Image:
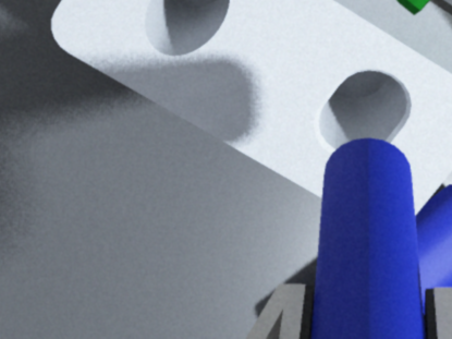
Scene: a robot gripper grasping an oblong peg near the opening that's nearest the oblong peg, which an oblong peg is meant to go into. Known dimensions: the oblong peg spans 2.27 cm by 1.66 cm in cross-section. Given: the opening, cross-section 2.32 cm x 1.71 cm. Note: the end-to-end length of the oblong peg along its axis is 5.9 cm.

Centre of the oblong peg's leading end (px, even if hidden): [367, 187]
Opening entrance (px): [362, 115]
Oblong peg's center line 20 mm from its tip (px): [367, 258]
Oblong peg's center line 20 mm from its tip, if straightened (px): [368, 258]

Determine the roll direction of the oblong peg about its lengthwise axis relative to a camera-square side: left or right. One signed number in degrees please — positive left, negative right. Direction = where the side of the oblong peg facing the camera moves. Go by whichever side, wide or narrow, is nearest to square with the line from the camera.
-1

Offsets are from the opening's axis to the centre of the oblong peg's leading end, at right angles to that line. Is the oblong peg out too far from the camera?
No

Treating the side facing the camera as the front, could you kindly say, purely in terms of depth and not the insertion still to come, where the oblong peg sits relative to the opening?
In front of it

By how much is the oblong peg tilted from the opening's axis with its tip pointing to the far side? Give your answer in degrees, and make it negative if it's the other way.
0

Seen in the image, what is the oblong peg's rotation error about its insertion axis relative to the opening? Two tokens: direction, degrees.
anticlockwise 34

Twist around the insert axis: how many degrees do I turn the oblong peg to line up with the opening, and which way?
34°, clockwise
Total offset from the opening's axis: 6.2 mm
